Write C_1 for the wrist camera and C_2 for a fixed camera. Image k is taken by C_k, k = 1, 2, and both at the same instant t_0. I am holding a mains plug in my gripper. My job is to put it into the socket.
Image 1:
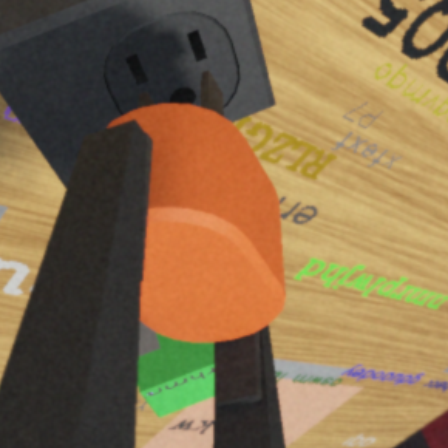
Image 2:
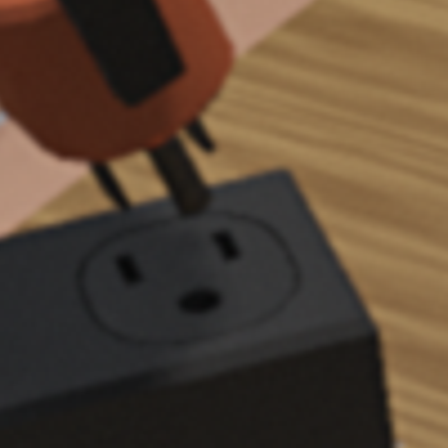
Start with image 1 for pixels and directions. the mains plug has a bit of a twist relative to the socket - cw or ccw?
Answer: ccw
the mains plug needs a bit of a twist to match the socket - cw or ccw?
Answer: cw
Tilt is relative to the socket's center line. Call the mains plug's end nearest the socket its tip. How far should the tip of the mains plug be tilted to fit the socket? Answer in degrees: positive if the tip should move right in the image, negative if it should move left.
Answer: -17°
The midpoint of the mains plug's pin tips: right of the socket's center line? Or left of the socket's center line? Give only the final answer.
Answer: right
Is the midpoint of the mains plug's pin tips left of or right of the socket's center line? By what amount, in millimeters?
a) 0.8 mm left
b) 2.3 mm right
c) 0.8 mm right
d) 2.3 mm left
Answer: c
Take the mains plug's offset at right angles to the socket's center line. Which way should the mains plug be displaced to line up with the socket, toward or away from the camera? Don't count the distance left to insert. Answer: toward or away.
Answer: away
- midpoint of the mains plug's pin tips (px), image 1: (193, 111)
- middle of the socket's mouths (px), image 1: (174, 77)
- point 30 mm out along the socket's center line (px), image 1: (218, 182)
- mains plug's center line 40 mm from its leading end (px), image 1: (189, 287)
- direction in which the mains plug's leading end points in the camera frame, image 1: [-0.04, -0.82, 0.57]
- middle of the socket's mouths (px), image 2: (188, 277)
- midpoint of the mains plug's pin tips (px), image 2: (178, 188)
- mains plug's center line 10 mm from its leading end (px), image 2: (142, 125)
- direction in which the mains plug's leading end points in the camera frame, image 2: [0.34, 0.69, 0.64]
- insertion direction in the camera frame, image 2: [0.06, 0.78, 0.63]
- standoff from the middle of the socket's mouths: 12.3 mm
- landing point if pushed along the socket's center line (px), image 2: (192, 272)
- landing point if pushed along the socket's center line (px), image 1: (177, 72)
